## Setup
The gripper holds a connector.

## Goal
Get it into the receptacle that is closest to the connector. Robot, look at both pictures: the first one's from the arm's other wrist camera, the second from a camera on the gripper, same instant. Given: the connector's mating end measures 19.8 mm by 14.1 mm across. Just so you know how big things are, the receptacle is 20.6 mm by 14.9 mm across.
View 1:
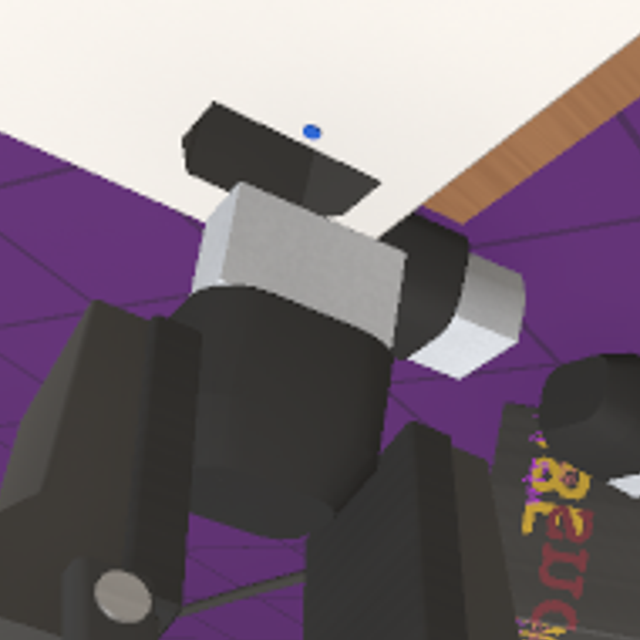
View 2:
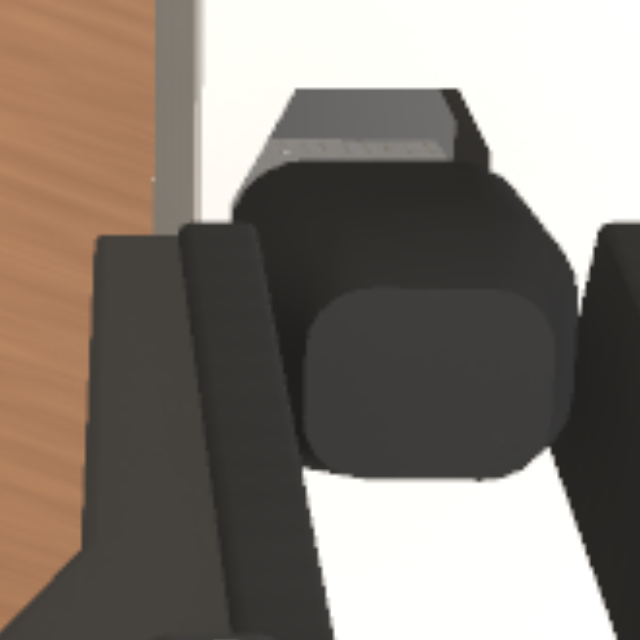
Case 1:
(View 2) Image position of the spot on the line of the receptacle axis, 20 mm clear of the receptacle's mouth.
(431, 239)

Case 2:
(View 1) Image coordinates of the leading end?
(294, 245)

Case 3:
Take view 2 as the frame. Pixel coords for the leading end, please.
(348, 219)

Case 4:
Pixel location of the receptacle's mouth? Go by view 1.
(270, 171)

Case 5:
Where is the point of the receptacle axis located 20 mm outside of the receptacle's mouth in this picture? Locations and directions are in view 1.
(230, 331)

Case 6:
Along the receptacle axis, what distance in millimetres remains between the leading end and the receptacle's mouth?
8.4 mm

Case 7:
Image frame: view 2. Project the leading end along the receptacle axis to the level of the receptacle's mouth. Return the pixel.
(329, 191)

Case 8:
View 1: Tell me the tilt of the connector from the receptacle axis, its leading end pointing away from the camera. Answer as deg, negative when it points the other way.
3

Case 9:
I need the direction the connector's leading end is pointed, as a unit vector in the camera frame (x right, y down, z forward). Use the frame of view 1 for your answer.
[0.16, -0.92, 0.37]

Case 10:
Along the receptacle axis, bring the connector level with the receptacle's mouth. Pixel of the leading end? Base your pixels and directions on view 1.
(310, 179)

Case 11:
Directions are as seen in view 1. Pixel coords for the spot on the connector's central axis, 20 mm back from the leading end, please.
(264, 408)

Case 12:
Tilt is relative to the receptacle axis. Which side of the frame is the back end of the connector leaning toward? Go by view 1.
Right

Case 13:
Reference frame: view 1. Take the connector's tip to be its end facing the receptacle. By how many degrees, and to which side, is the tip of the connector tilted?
3° to the left

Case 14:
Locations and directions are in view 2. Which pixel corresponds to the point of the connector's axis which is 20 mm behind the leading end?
(395, 317)

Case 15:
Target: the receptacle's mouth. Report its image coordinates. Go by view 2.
(375, 169)

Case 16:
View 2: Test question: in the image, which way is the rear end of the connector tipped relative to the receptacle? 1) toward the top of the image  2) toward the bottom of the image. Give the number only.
2
